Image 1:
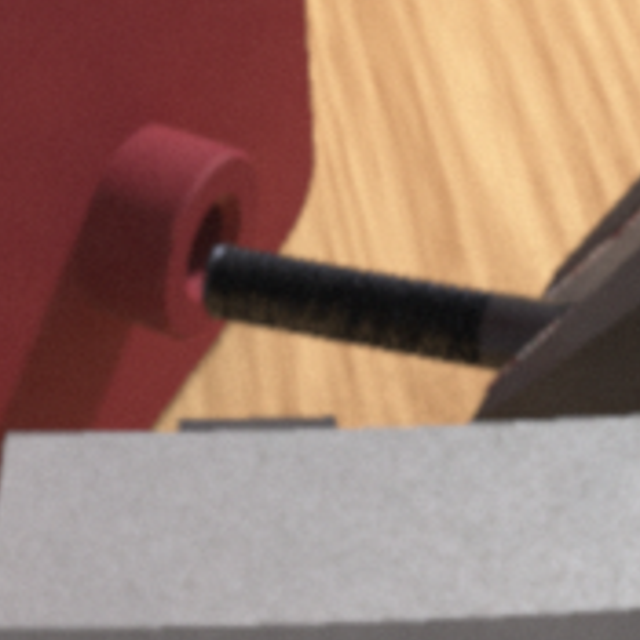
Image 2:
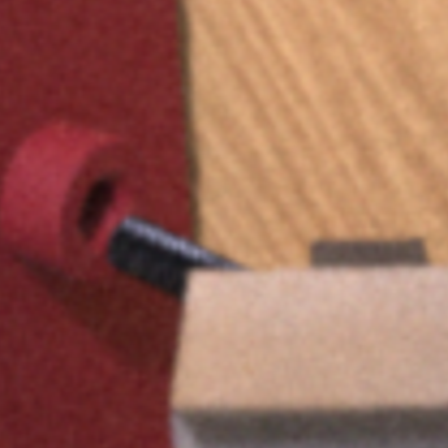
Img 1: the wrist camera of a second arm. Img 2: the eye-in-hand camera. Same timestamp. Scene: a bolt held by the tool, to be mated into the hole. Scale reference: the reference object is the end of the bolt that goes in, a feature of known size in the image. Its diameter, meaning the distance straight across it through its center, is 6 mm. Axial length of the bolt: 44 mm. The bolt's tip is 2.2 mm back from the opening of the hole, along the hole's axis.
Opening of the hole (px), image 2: x=105, y=212
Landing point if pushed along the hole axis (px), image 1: x=195, y=273
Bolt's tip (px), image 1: x=219, y=281
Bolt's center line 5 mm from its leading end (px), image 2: x=159, y=258
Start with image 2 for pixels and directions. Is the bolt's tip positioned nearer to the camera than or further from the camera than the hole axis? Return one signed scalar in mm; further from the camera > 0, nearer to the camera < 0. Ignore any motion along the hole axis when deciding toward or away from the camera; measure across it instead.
1.9
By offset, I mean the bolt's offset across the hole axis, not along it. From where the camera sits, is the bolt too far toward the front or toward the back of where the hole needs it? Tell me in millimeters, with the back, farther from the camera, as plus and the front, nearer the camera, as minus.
+1.9 mm
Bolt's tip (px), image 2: x=125, y=242
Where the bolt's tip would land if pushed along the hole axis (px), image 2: x=108, y=237
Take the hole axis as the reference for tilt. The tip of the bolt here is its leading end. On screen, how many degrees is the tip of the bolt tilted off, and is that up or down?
5°, up
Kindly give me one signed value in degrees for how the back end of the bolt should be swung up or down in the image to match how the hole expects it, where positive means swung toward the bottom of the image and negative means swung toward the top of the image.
-5°
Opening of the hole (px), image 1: x=214, y=247
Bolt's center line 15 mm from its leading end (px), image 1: x=396, y=313
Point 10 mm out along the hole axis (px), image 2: x=186, y=237
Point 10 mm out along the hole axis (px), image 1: x=329, y=285
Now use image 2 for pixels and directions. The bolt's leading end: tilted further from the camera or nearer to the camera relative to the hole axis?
Further
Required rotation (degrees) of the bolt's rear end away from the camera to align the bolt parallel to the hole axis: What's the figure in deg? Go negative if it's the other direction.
9
